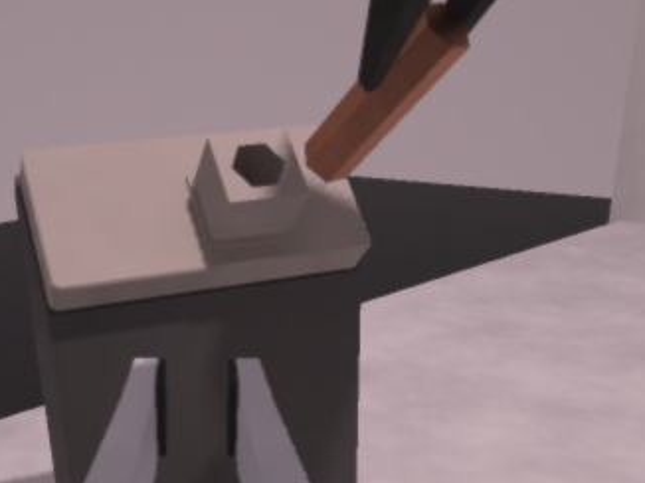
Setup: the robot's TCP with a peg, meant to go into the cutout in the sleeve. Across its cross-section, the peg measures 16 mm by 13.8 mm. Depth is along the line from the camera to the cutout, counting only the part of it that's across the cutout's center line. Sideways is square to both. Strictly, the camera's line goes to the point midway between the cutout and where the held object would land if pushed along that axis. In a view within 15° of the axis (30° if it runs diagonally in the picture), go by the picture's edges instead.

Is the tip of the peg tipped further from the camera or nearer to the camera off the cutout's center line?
nearer
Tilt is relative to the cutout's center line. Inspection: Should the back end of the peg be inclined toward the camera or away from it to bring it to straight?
The back end should be inclined 7° toward the camera.
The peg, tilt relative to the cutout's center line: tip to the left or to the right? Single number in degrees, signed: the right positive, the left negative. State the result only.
-11
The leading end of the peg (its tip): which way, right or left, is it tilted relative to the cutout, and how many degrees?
Left, 11°
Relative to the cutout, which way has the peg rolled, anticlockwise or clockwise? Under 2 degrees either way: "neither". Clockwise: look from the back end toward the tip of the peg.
anticlockwise
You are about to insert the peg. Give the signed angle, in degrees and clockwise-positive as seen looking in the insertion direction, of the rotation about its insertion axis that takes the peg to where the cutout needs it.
+14°
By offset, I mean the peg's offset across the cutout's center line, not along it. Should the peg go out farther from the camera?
Yes
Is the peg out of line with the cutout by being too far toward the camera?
Yes
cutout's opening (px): (258, 165)
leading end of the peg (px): (324, 162)
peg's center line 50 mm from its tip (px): (434, 38)
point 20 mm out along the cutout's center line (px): (277, 122)
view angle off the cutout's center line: 41 degrees
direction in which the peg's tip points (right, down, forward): [-0.41, 0.37, 0.83]
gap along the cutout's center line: 16.4 mm
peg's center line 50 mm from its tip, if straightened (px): (395, 32)
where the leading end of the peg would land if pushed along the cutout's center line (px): (306, 195)
